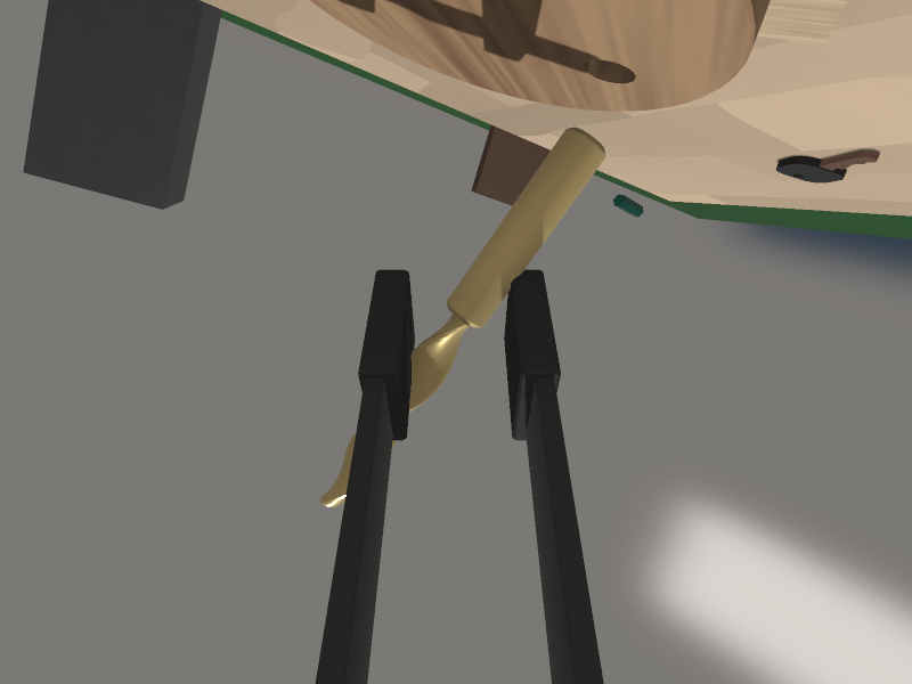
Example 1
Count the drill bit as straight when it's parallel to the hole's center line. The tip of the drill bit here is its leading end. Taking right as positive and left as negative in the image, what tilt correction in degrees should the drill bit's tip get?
-18°
